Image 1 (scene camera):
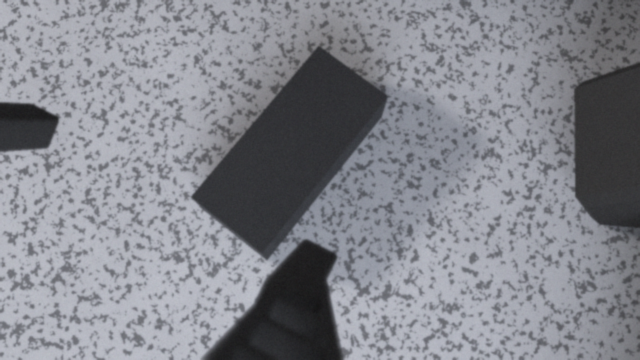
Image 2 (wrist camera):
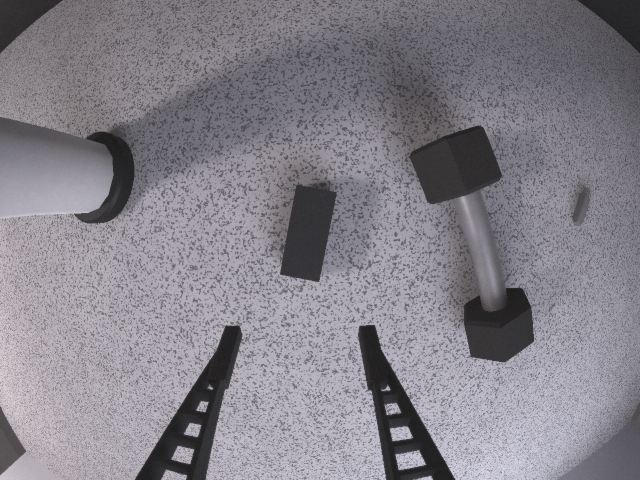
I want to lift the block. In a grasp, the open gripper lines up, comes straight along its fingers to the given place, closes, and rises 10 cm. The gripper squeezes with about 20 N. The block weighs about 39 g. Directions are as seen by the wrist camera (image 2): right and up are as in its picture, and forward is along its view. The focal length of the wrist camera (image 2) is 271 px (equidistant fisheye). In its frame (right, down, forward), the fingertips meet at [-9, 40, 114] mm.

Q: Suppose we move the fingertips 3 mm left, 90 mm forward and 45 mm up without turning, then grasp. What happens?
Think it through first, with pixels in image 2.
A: Open fingertips: [269, 234] and [338, 232]
Their height above the table: 11 mm
Way in: clear.
The fingers overlap it by 13 mm from their tips.
Width at the pads: 31 mm
Once gripped, the pads press on it about 10° from head-on.
Weight: about 39 g
Center of mass: [308, 232]
The pads can hold that.
Answer: It's held firmly, and lifts cleanly.
